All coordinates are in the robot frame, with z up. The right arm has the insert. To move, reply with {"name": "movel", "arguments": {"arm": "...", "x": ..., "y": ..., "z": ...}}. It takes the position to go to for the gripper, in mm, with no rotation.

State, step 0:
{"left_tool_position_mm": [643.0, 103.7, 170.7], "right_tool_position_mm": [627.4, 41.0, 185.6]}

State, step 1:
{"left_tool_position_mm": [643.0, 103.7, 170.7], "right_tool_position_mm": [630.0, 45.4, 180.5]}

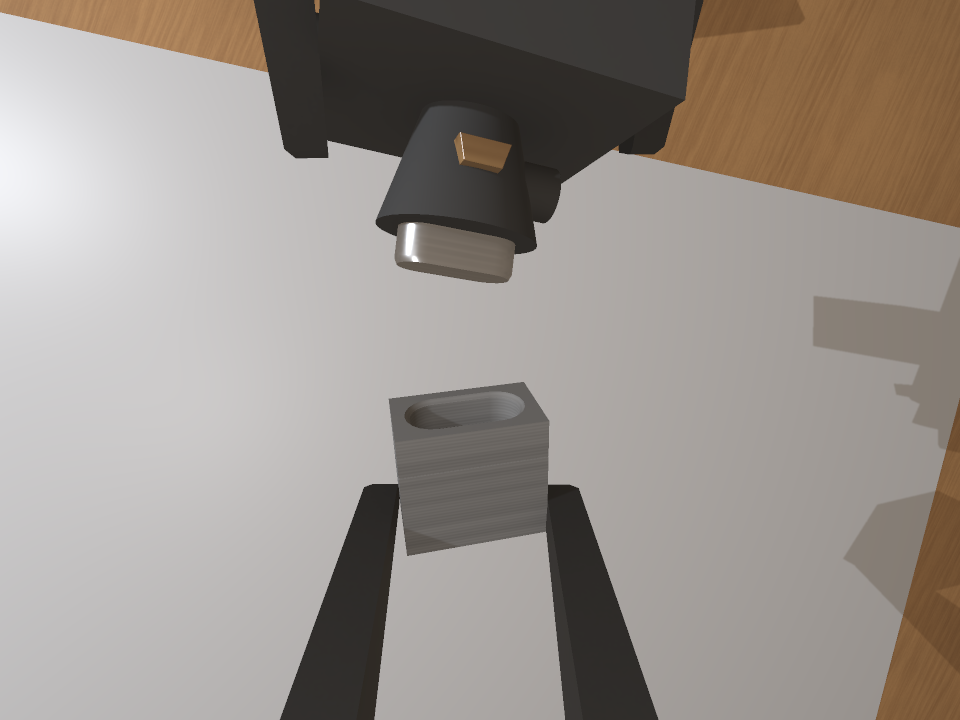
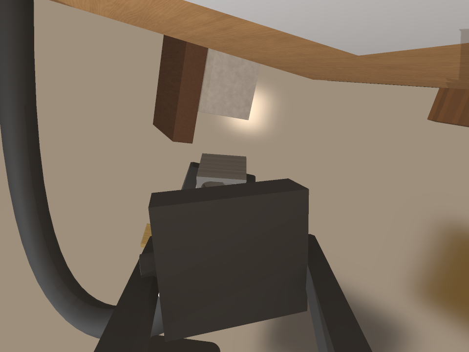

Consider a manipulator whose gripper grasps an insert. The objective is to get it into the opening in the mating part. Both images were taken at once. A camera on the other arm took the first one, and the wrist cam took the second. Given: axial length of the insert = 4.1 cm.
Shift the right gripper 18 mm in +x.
{"name": "movel", "arguments": {"arm": "right", "x": 648.0, "y": 45.4, "z": 180.5}}
